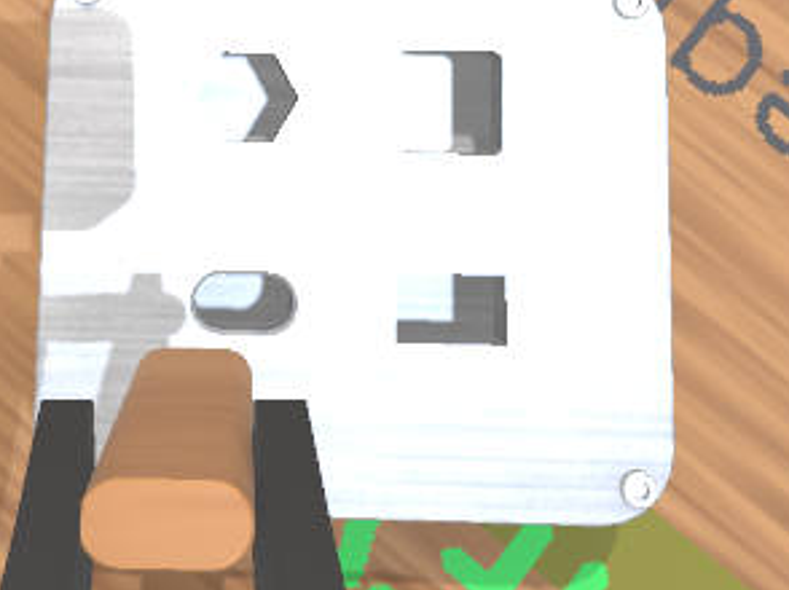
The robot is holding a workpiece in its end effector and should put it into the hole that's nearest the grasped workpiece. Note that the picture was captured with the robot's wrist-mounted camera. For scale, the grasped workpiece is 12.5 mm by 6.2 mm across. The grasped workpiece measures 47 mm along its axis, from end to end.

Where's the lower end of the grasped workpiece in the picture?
[194, 376]
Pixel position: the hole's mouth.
[244, 303]
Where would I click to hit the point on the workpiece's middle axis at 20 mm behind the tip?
[184, 425]
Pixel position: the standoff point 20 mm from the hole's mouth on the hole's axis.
[250, 328]
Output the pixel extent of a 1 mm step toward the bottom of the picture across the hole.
7.2
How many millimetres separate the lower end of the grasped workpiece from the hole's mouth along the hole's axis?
Can't tell exactly from nearly end-on: roughly 36 to 55 mm. A side view would help.
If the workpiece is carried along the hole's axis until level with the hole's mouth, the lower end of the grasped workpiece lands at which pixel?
[193, 309]
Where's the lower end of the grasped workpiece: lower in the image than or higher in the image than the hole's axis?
Lower
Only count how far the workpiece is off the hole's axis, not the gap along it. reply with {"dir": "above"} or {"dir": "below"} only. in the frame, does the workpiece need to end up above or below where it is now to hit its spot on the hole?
{"dir": "above"}
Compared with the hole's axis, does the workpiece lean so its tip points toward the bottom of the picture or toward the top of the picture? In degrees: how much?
0 degrees
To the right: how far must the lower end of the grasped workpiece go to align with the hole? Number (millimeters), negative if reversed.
7.2
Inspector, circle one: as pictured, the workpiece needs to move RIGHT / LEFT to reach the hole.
Right
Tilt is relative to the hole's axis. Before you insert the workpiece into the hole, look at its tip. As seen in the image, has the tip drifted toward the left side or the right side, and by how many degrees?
The right side, 3 degrees
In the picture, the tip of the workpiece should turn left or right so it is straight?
left
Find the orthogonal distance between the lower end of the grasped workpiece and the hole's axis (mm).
7.3
